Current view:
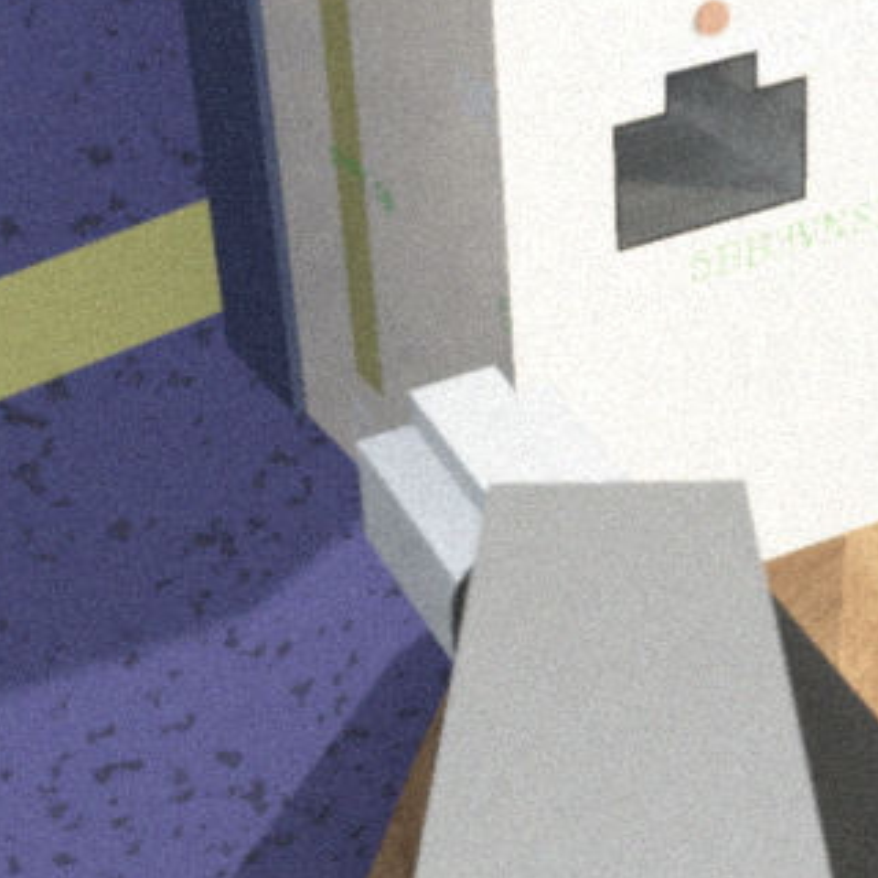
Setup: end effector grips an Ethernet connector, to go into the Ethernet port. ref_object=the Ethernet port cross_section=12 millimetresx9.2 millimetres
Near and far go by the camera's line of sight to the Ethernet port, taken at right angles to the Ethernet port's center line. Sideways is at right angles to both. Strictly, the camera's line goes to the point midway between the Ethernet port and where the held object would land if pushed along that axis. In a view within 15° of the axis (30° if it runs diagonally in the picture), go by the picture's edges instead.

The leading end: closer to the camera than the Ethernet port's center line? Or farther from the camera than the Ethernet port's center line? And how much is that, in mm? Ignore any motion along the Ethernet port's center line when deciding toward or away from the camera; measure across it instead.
2 mm closer

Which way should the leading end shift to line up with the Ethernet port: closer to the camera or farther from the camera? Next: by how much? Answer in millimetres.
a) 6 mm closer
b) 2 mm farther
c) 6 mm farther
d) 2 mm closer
b

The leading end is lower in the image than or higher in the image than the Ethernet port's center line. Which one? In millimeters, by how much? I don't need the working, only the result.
22 mm lower

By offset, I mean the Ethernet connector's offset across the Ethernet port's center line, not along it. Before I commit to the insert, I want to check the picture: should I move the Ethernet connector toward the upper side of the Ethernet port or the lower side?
Move it toward the upper side in the picture.

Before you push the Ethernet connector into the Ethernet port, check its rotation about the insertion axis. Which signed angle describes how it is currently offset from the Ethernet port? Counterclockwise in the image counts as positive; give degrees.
+3°

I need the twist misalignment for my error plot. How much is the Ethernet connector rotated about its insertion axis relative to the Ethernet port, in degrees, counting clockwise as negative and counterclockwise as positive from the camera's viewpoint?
3°

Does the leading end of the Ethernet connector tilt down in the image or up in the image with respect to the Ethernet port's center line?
up

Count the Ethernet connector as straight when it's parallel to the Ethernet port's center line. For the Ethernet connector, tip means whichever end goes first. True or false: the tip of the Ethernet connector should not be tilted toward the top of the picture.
True

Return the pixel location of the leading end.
[455, 456]

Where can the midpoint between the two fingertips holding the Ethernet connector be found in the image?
[619, 675]

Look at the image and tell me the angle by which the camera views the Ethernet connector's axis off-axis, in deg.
43

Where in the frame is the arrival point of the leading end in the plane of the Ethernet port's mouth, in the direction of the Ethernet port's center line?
[448, 450]
